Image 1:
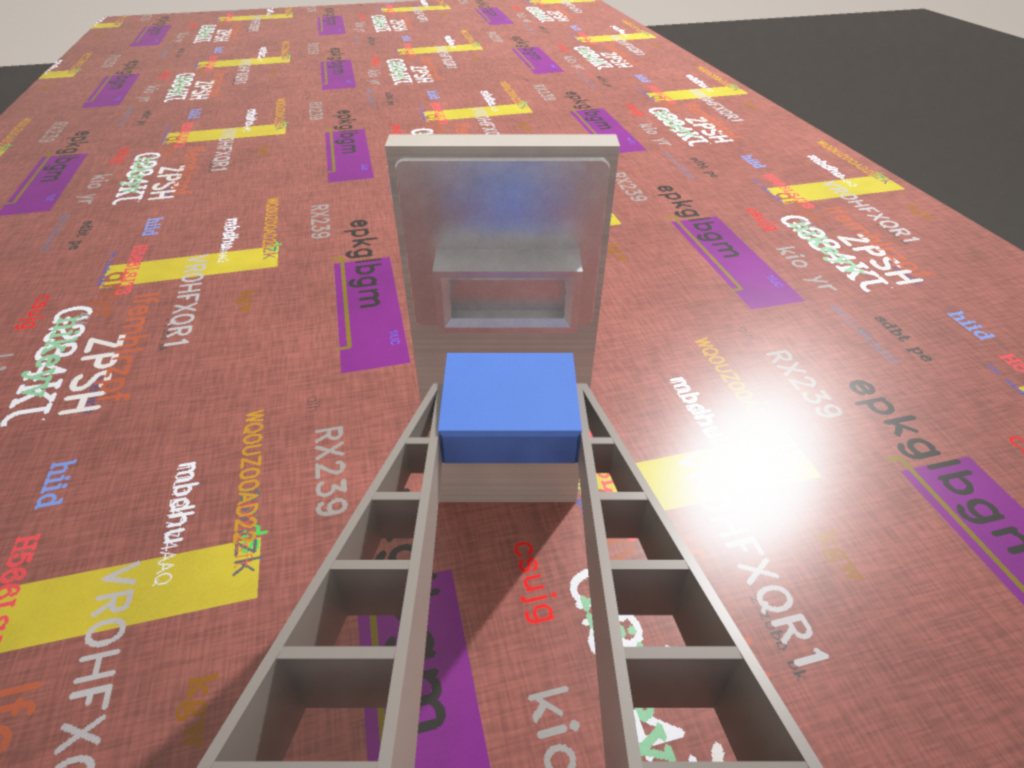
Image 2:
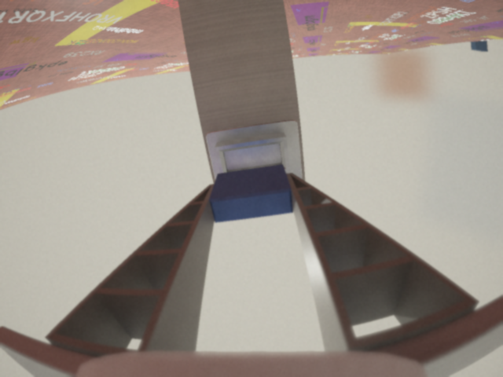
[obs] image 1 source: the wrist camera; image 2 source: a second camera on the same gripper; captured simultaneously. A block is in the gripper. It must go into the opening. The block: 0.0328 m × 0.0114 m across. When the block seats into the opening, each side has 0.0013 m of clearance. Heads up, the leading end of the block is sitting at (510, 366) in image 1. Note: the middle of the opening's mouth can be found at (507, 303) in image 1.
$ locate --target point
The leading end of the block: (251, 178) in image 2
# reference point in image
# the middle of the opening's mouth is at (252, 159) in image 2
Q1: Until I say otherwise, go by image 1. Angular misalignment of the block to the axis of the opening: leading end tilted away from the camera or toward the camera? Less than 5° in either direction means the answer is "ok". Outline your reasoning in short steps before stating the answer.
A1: If it were straight, the block would be seen about 41° from end-on
It's seen about 41° from end-on
Its tail end leans 41 - 41 = 0°
Final answer: ok

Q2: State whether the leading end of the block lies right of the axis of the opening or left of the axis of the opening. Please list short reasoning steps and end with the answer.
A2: Leading end at (510, 366), opening at (507, 303)
Gap along the axis ≈ 29.7 mm
Pushed straight in, it lands at (510, 303)
Its miss has a component of 2.4 px right
Scale that way ≈ 3.28 px/mm
Offset = 2.4 / 3.28 = 0.7 mm
Final answer: right
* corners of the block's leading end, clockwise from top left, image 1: (451, 353), (568, 353), (566, 379), (453, 379)
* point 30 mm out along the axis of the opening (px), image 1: (507, 368)
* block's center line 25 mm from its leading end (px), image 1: (509, 435)
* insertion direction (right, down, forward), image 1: [0.00, -0.68, 0.73]
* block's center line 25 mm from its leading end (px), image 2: (251, 202)
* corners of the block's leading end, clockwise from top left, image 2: (220, 174), (281, 165), (282, 182), (223, 191)
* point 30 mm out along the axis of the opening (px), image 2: (253, 178)
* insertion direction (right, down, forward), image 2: [0.00, -0.42, 0.91]
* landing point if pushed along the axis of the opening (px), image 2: (251, 159)

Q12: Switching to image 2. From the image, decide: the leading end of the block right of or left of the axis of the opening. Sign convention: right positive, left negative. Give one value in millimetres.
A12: -0.7

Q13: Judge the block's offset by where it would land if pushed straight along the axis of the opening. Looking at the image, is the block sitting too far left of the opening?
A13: Yes
